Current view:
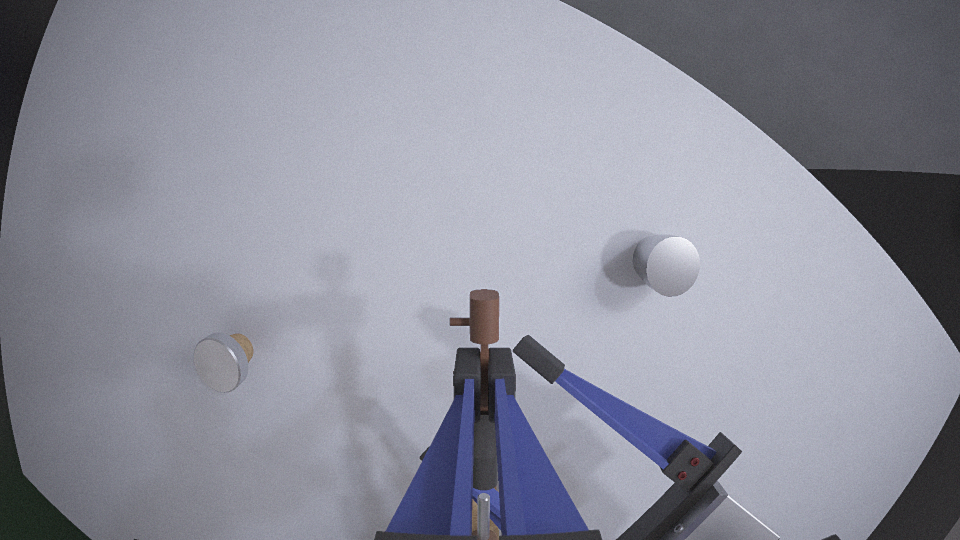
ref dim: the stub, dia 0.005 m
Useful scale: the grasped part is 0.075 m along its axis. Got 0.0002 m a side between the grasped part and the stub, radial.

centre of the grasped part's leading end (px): (483, 481)
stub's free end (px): (483, 496)
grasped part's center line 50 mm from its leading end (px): (484, 367)
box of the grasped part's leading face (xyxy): [469, 473, 498, 491]
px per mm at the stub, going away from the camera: 1.6
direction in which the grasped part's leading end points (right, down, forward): [0.00, 0.98, 0.20]
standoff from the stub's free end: 7.5 mm
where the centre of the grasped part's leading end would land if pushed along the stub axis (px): (483, 495)
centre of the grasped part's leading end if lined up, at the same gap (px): (483, 482)
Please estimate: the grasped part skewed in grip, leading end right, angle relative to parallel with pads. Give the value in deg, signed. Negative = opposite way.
0
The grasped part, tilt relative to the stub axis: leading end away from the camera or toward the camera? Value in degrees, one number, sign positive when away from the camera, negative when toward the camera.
0
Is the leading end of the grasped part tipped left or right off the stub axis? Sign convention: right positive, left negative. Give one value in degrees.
0
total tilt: 0 degrees
